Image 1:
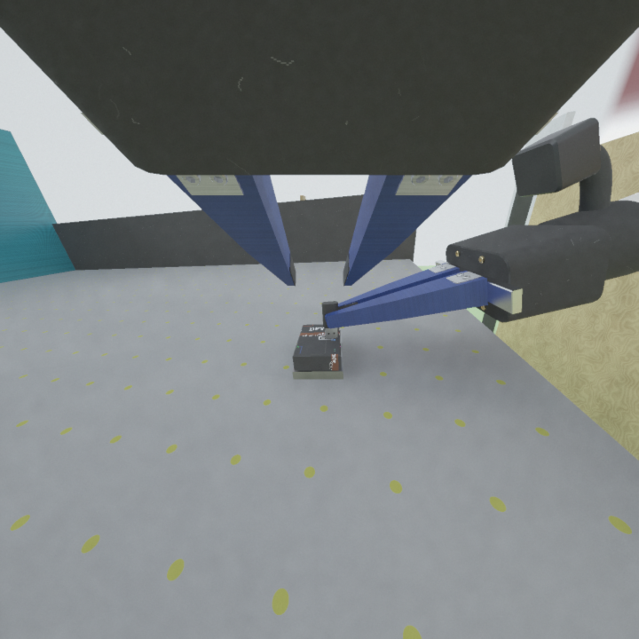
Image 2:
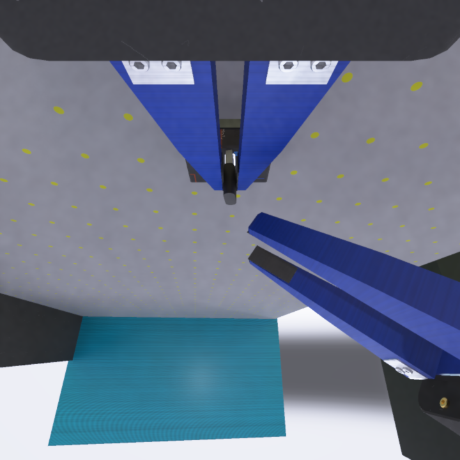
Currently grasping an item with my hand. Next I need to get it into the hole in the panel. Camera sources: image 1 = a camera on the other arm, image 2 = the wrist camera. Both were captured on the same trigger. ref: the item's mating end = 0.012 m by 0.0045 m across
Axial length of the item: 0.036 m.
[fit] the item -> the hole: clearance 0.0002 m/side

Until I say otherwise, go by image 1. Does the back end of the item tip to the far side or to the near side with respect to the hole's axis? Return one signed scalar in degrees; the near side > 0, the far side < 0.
0
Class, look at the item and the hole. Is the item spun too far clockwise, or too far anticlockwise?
anticlockwise
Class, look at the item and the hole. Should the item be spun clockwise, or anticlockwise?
clockwise
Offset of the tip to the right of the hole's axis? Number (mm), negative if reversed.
5
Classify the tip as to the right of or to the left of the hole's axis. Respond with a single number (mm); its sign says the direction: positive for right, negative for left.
5
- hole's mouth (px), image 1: (326, 337)
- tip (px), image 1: (331, 337)
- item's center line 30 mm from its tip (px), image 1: (330, 309)
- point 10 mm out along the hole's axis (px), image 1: (325, 328)
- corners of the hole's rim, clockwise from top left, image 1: (320, 336), (332, 336), (332, 338), (319, 339)
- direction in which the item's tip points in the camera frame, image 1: [0.06, 0.91, 0.40]
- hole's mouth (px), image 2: (230, 160)
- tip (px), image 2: (230, 155)
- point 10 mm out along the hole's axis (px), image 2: (230, 171)
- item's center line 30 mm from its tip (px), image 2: (230, 191)
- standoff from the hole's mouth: 0 mm
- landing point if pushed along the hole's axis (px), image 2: (230, 155)
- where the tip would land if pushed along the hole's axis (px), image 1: (331, 337)
